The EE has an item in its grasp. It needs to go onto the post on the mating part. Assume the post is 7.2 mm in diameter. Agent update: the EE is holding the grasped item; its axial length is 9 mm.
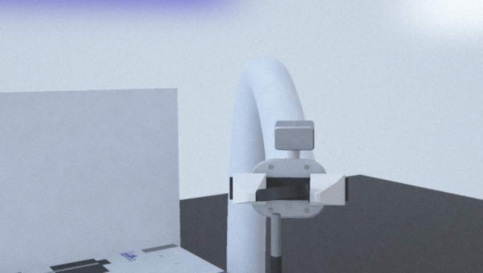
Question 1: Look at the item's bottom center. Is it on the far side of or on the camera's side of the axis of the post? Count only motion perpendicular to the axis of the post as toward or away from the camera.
far side
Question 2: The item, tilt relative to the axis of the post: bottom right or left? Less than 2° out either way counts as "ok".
right
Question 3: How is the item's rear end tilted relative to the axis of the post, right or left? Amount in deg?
7° left
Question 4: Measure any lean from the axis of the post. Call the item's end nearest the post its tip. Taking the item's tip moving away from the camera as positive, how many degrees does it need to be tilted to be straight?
12°
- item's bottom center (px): (283, 198)
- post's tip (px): (276, 213)
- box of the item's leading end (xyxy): [258, 196, 308, 201]
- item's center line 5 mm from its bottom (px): (282, 192)
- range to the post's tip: 45.4 cm
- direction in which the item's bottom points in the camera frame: [0.11, 0.99, -0.10]
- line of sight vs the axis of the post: 76°
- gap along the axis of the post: 9.0 mm
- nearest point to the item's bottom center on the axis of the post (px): (276, 202)
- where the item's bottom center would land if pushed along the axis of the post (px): (283, 210)
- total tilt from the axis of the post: 14°
